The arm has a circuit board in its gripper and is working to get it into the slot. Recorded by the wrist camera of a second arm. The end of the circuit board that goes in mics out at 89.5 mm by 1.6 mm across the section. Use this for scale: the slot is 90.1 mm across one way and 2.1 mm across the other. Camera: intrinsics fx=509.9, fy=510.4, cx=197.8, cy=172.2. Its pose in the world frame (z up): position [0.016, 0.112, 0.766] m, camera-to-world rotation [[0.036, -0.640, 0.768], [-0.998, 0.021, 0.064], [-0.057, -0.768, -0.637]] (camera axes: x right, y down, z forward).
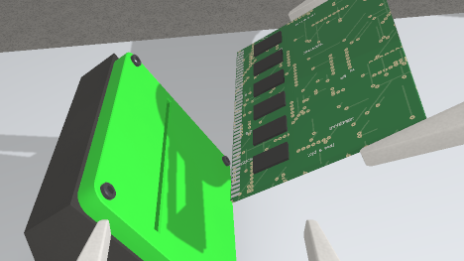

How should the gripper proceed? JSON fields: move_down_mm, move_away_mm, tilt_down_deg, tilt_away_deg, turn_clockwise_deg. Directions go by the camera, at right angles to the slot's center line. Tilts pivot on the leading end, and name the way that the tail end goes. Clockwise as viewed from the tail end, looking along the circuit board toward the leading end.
{"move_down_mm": -1.6, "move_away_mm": -0.5, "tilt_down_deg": -4, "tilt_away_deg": 7, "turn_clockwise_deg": 4}

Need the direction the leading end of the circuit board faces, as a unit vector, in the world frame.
[0.11, 0.83, -0.54]

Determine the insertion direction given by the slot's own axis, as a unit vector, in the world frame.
[-0.03, 0.84, -0.55]

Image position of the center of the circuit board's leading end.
[234, 117]

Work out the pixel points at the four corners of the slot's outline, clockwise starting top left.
[167, 100], [170, 103], [159, 228], [155, 225]

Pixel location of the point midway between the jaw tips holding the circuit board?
[319, 75]

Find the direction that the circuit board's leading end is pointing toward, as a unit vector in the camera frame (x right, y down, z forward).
[-0.80, 0.36, 0.49]

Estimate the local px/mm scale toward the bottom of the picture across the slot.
2.3

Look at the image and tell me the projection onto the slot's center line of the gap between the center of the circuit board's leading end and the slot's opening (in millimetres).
35.8

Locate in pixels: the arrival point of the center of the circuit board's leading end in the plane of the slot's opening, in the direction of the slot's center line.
[166, 158]

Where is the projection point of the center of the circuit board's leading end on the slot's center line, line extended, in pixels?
[232, 113]

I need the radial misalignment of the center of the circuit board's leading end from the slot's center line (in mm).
1.7
